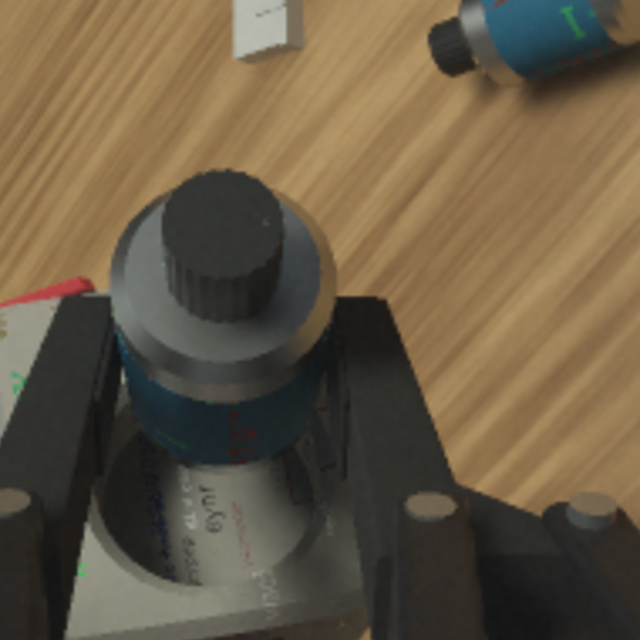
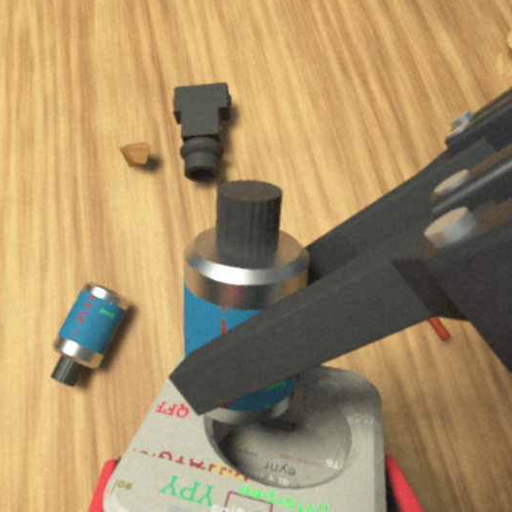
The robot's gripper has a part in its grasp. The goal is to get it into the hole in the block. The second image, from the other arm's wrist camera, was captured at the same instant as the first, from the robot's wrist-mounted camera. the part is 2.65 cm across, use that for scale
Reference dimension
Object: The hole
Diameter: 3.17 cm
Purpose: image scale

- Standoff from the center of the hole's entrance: 2.1 mm
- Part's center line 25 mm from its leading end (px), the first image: [223, 317]
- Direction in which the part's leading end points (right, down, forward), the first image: [-0.04, 0.40, 0.92]
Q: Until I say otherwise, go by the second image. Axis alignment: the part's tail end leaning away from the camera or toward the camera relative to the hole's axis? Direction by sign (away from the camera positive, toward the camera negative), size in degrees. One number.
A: -0.3
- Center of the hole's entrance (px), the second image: [281, 418]
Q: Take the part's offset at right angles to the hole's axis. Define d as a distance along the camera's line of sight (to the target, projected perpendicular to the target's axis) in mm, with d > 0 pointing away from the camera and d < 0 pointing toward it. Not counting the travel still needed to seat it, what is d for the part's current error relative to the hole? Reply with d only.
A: 6.1
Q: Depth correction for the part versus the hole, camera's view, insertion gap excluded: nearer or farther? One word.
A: nearer
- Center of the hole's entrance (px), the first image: [206, 472]
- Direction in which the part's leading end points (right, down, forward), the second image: [-0.02, 0.92, 0.39]
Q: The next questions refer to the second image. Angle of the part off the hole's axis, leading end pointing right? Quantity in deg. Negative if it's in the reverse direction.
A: -1.0
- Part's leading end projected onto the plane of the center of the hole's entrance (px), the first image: [224, 393]
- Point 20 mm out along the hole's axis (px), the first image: [203, 422]
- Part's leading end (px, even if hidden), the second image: [239, 387]
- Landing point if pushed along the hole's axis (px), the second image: [238, 394]
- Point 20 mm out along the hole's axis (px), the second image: [286, 346]
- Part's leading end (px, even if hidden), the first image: [224, 388]
